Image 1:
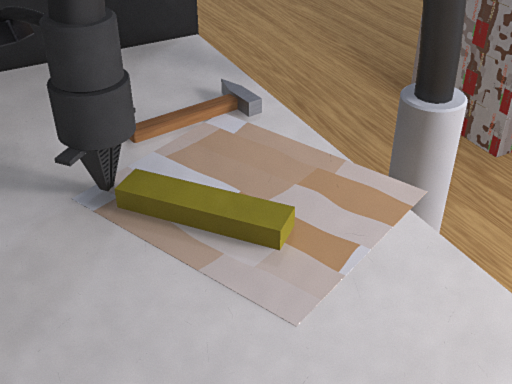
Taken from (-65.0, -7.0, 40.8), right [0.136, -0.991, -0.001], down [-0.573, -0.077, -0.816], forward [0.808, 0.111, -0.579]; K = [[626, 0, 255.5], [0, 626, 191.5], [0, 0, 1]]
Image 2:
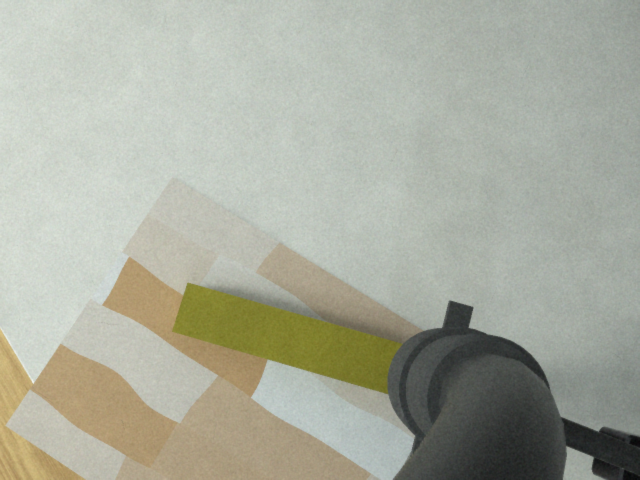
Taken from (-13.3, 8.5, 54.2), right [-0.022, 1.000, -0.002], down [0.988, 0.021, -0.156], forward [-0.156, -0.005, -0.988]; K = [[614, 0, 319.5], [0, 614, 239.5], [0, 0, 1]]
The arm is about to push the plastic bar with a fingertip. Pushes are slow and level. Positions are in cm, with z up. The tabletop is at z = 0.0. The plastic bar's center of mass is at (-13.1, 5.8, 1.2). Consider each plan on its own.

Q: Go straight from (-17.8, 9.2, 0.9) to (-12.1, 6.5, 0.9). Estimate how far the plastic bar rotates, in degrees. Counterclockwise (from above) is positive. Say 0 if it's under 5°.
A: -16

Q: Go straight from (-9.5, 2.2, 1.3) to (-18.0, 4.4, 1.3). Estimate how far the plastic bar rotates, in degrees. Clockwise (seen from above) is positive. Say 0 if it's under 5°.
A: 41

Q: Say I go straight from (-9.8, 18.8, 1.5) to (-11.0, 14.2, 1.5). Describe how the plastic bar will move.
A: It slides along with almost no turn.

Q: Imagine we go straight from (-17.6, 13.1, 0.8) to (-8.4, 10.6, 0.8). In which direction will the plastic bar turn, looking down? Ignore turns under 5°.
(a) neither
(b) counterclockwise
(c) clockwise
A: c

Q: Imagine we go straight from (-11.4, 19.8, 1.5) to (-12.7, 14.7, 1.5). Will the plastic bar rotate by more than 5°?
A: No.

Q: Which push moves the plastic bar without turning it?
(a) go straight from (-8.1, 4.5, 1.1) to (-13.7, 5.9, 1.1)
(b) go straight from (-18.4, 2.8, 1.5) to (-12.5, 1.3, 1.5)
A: (a)

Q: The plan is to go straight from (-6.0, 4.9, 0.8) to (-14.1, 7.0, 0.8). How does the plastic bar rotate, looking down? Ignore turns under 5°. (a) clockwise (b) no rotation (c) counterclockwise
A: c

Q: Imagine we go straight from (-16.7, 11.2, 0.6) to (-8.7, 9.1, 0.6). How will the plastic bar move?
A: It slides, and turns clockwise by about 35° (seen from above).

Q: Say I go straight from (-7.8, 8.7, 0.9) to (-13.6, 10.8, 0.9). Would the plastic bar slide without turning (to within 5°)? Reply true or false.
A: false

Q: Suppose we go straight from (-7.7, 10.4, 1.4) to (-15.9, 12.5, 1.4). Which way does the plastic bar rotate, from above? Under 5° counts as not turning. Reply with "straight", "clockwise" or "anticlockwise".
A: anticlockwise

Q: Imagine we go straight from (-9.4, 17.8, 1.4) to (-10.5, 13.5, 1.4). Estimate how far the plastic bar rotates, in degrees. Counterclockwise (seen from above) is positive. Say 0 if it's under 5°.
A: 0
